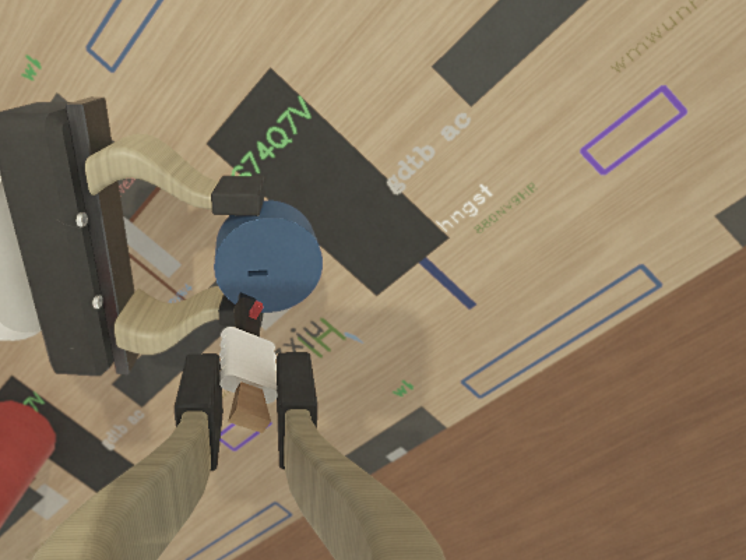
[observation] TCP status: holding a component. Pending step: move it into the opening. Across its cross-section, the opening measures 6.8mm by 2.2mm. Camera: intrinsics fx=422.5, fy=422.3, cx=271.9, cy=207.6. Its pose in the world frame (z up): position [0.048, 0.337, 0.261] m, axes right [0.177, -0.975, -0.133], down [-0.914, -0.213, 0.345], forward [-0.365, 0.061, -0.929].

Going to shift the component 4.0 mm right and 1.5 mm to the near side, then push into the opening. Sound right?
No. Roll the component 28° counterclockwise, as seen from its tail end. Then make that move, and guide it straight in.
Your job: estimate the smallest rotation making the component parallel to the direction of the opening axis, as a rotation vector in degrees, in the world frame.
[1, 0, 0]
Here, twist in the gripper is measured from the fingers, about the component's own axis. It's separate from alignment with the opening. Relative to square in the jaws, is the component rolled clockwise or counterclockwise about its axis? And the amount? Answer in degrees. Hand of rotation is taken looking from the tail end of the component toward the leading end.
Clockwise, 29°
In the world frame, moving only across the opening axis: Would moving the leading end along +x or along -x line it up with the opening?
+x
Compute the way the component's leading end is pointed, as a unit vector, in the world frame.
[0.00, 0.20, -0.98]
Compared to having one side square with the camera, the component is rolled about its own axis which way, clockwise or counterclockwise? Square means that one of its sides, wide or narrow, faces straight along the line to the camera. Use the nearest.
Clockwise
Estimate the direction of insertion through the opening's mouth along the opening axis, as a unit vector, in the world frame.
[0.00, 0.22, -0.98]
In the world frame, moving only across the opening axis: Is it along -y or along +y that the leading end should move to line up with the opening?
-y
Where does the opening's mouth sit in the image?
(257,273)
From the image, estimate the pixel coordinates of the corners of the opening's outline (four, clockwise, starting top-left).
(247,271), (267,270), (267,275), (247,276)
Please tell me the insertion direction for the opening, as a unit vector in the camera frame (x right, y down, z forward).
[-0.08, -0.38, 0.92]
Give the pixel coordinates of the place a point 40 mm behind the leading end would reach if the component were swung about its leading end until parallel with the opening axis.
(252,391)
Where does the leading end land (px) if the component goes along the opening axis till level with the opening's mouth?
(246,278)
